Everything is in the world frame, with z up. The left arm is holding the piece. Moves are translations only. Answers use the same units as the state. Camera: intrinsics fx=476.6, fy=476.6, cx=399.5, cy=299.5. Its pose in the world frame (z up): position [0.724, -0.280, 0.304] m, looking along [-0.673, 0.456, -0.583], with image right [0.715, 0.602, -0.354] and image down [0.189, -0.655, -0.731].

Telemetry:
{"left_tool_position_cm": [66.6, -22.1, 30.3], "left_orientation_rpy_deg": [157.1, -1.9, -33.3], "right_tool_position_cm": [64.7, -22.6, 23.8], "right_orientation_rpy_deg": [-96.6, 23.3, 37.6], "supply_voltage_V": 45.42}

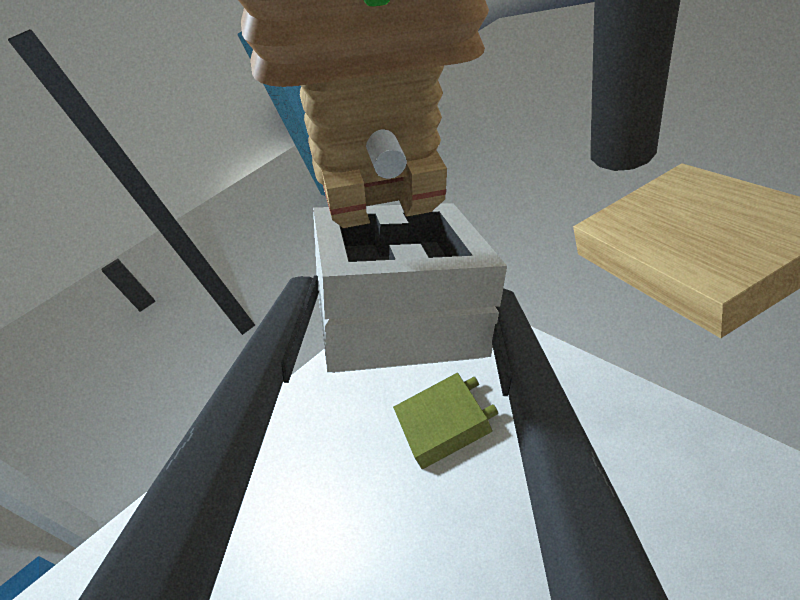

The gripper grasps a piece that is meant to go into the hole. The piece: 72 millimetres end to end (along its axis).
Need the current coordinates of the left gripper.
[66.6, -22.1, 30.3]

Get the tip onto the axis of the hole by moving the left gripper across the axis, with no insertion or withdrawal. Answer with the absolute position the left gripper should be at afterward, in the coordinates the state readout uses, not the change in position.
[67.2, -22.0, 30.1]
